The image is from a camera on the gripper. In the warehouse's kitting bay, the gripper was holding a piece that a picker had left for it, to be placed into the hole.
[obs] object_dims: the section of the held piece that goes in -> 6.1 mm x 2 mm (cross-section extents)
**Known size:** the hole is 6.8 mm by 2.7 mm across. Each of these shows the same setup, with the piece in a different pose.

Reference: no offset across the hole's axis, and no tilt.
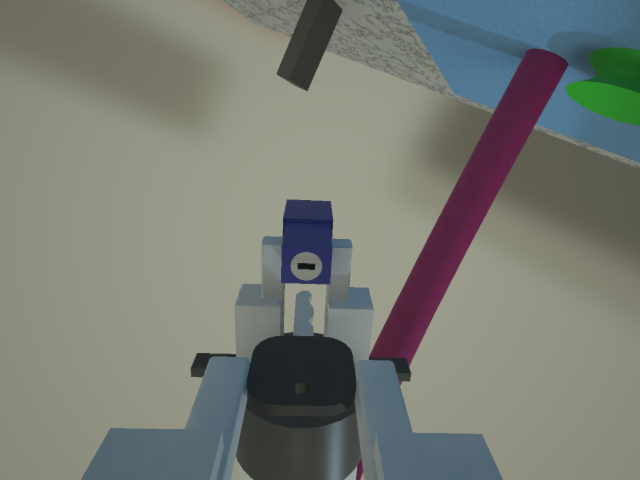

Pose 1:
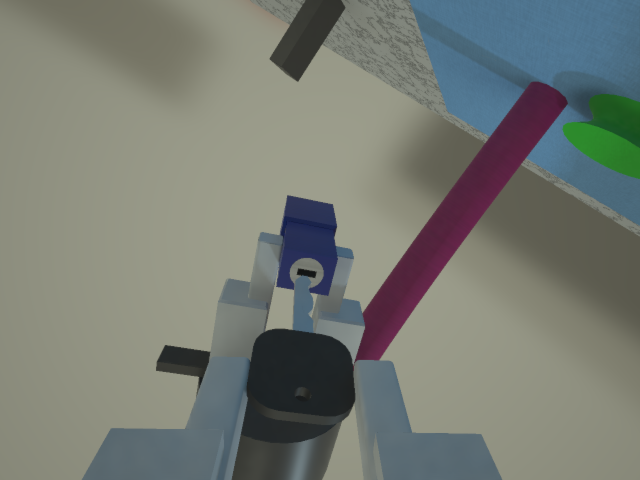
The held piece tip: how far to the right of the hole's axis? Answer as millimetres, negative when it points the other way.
-0.8

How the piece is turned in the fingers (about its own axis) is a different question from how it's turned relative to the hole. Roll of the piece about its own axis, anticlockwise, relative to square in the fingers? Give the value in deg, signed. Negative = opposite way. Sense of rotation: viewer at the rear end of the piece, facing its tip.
-10

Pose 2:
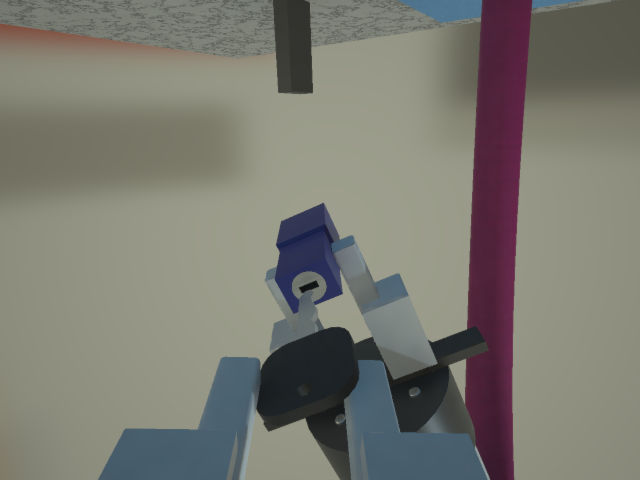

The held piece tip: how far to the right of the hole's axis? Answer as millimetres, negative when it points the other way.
0.0

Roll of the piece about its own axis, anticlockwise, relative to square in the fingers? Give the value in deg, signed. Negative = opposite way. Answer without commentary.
27
